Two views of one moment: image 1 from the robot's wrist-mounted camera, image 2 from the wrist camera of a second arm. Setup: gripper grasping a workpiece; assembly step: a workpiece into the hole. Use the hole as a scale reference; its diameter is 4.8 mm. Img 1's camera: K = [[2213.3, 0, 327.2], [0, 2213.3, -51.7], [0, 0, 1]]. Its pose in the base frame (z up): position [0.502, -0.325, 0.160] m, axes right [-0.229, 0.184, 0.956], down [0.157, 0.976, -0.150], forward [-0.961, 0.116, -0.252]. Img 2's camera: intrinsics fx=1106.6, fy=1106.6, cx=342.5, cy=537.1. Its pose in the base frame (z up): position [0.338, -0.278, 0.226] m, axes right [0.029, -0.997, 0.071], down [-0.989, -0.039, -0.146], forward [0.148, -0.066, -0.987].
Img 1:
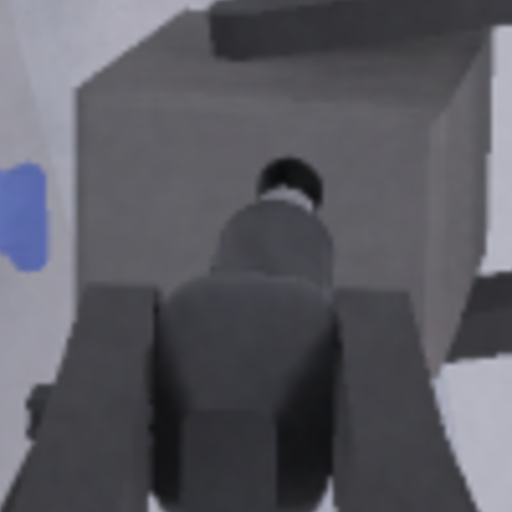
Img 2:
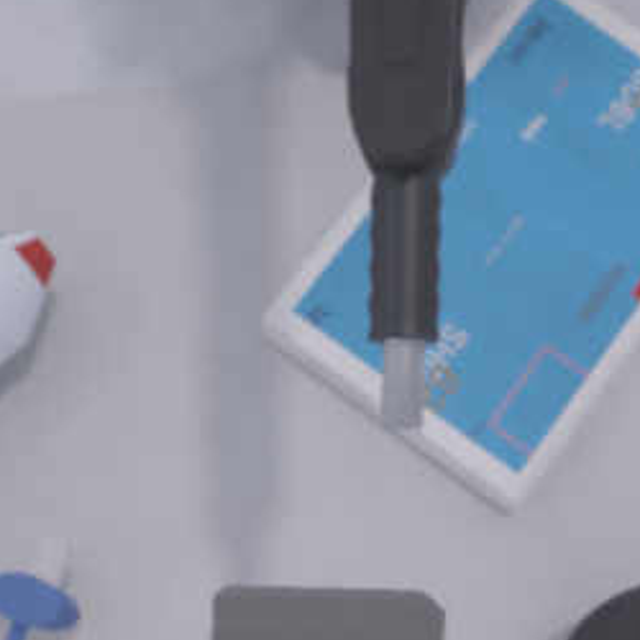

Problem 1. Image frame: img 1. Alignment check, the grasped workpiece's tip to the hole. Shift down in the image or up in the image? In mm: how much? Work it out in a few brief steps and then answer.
Tip at [284, 218], hole at [289, 190]
Gap along the axis ≈ 16.7 mm
Pushed straight in, it lands at [329, 157]
Its miss has a component of 35.0 px up in the image
Scale that way ≈ 13.28 px/mm
Offset = 35.0 / 13.28 = 2.6 mm
So: down, 2.6 mm

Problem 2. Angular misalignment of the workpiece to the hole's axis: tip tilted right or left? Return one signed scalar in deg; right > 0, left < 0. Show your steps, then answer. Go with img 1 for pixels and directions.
Tip at [284, 218]
30 mm back along its center line: [249, 374]
If it were straight, that would be at [171, 370]
The difference has a component of 77.0 px right
At about 18.62 px/mm, that's 77.0 / 18.62 = 4.1 mm
Its tail end leans asin(4.1 / 30) = 8° that way, so its tip points left
So: -8

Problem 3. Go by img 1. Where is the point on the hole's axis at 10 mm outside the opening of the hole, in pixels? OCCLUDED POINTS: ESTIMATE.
[261, 227]

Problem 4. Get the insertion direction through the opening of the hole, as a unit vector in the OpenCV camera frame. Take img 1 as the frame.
[0.18, -0.15, 0.97]

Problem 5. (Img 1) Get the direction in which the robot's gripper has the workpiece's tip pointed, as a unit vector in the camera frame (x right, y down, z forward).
[0.04, -0.15, 0.99]

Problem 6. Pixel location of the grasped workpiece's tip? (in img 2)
[402, 428]

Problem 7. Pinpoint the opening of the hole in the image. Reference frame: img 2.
[374, 594]

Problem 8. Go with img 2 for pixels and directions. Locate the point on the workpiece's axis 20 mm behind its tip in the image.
[405, 227]

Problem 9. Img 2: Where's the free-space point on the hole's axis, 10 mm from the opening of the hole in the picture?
[376, 497]

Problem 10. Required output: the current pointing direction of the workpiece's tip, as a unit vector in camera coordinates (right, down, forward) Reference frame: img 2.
[-0.01, 1.00, 0.04]

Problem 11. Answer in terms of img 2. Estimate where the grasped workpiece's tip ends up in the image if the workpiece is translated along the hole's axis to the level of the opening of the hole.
[397, 593]

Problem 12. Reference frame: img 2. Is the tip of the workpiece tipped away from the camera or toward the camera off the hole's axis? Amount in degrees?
away, 8°

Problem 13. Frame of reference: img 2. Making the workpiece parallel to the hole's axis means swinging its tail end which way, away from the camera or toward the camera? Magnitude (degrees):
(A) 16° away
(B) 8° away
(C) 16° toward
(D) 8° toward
B

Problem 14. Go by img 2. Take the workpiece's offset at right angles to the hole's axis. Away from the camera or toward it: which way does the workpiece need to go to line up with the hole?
away

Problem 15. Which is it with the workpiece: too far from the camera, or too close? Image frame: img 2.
Too close to the camera, 3.1 mm.
